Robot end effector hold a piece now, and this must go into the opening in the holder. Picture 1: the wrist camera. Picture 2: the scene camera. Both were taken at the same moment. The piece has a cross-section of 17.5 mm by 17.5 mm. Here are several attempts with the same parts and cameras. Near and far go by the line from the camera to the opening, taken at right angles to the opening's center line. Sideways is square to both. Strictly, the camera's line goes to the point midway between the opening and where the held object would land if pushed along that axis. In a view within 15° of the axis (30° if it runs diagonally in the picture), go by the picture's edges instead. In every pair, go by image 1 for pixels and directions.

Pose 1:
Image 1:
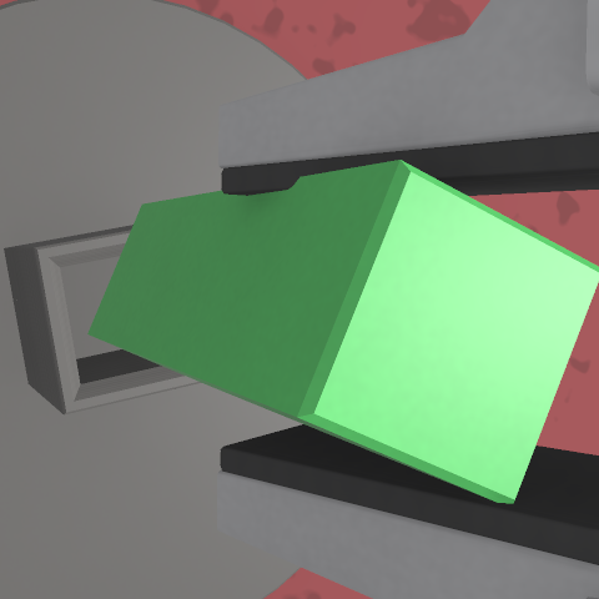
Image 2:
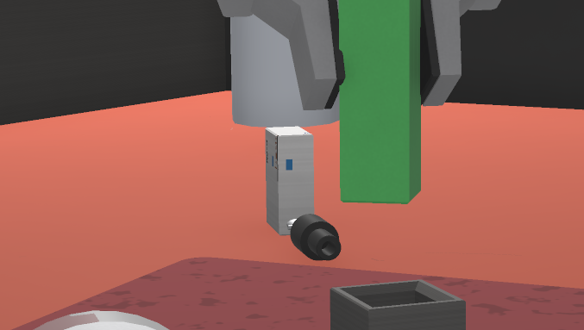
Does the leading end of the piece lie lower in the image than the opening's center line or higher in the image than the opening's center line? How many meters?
Higher, 0.0040 m

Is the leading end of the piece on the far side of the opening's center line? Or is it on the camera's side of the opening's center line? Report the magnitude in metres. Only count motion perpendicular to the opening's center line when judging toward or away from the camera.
Camera's side, 0.0036 m

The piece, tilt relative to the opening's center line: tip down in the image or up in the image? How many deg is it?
0°

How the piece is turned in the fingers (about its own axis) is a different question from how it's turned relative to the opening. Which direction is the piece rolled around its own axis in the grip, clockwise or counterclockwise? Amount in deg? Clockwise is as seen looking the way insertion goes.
Clockwise, 24°
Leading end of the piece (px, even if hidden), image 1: [173, 296]
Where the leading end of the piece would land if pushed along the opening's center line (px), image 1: [114, 286]

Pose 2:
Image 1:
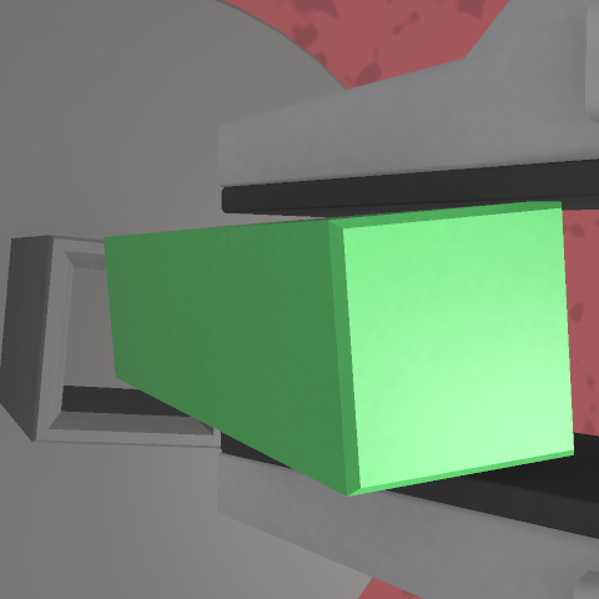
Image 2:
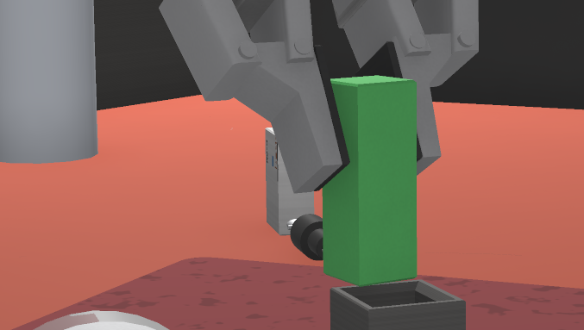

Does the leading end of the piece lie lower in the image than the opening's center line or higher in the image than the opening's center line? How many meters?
Higher, 0.0068 m

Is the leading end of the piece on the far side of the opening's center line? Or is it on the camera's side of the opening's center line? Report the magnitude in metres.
Far side, 0.0012 m

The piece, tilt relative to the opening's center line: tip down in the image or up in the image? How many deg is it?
0°

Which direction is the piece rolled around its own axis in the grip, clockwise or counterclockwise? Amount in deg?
Counterclockwise, 5°
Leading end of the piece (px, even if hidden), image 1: [174, 299]
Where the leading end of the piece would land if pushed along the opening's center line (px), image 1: [161, 297]

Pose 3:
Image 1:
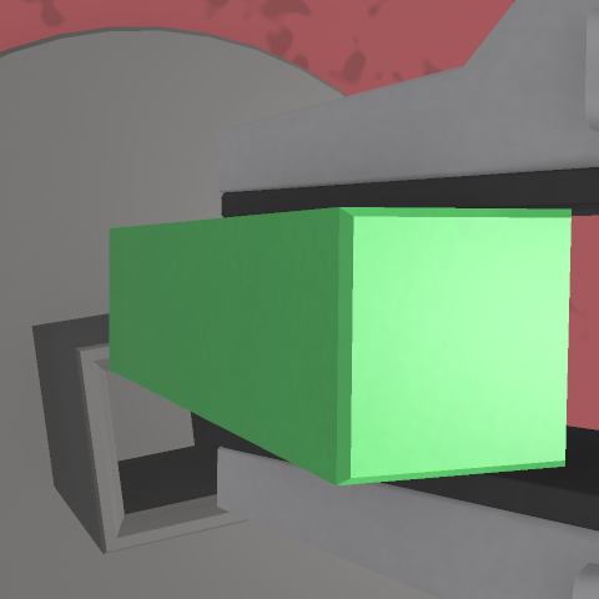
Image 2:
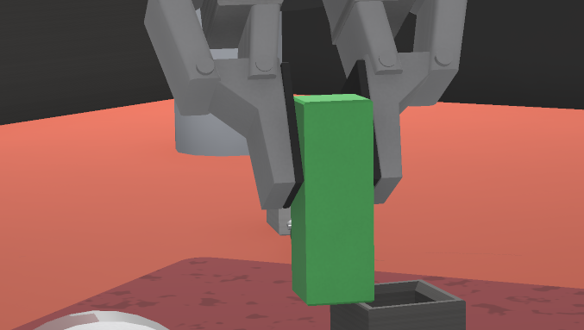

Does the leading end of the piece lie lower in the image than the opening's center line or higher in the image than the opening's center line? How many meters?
Higher, 0.0155 m

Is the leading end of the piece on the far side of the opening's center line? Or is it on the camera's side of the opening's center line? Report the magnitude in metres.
Camera's side, 0.0089 m

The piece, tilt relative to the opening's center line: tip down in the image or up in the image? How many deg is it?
0°

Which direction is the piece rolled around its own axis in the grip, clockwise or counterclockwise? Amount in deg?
0°
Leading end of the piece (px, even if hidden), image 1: [173, 297]
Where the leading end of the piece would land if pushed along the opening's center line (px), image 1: [172, 297]

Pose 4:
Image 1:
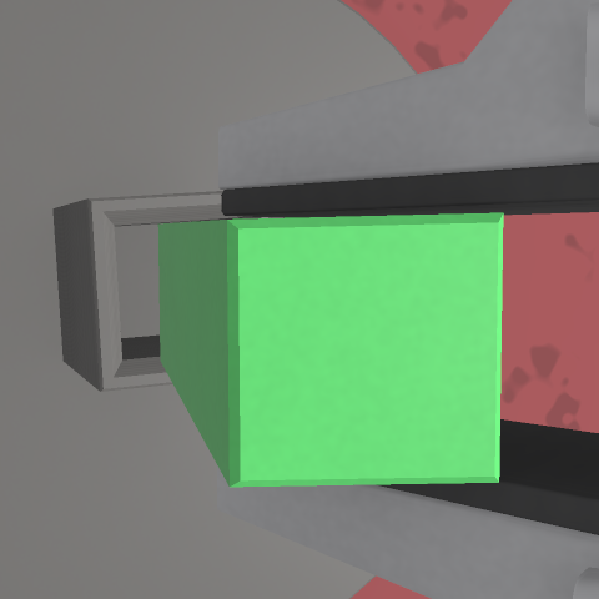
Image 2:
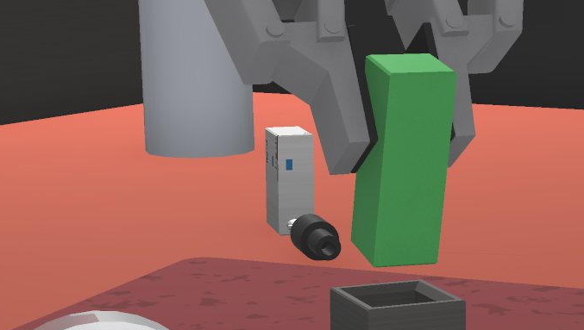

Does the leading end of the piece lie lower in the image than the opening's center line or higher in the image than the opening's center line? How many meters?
Higher, 0.0005 m

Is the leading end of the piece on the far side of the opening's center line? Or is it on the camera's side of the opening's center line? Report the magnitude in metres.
Far side, 0.0017 m

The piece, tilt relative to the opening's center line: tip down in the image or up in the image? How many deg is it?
Up, 3°

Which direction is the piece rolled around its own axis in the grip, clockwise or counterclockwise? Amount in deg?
Counterclockwise, 1°
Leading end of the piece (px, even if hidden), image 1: [227, 290]
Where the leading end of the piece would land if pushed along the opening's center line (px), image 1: [199, 286]
